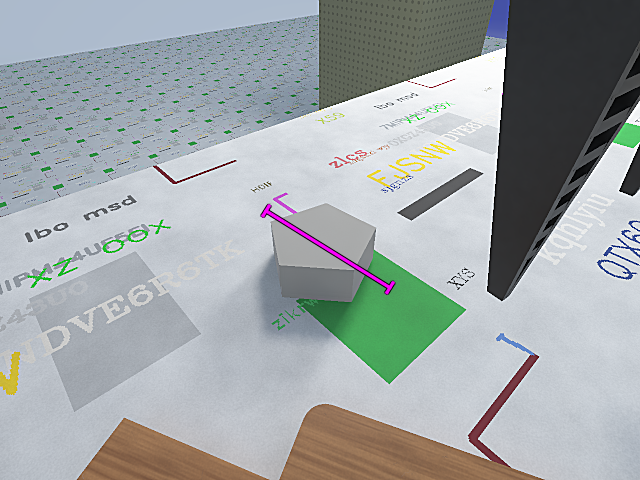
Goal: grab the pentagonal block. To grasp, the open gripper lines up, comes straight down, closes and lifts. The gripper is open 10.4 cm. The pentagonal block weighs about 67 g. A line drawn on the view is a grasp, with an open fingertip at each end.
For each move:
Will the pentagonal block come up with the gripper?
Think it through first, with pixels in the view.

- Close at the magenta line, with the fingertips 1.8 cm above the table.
Open fingertips: (266, 210) and (389, 287)
Way in: clear.
The fingers overlap it by 0.8 cm from their tips.
Width at the pads: 6.1 cm
Once gripped, the pads press on it about 20° from head-on.
Weight: about 67 g
Center of mass: (321, 251), 0.1 cm horizontally from the middle of where it's gripped
The pads can hold that.
Answer: Yes
